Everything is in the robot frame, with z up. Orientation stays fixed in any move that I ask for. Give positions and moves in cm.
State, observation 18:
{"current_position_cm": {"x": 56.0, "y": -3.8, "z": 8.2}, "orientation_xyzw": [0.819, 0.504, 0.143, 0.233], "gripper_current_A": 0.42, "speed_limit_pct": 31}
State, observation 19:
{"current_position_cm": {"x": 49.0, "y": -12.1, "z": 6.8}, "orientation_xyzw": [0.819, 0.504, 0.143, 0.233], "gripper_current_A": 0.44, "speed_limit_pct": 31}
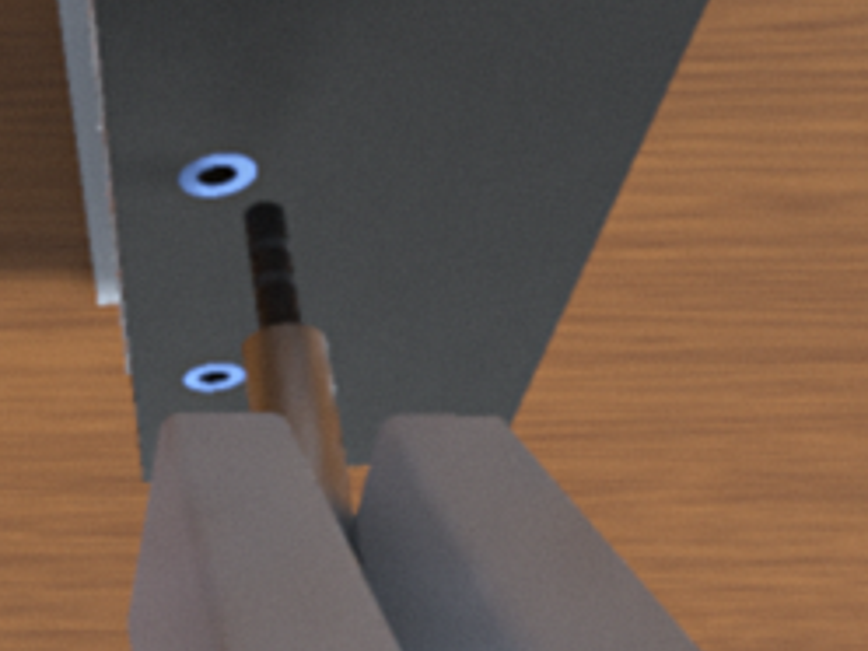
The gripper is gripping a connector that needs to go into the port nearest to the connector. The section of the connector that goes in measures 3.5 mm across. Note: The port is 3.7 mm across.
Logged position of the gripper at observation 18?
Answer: {"x": 56.0, "y": -3.8, "z": 8.2}

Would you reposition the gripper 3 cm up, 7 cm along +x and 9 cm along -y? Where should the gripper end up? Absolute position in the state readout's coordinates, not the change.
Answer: {"x": 56.0, "y": -21.1, "z": 9.8}
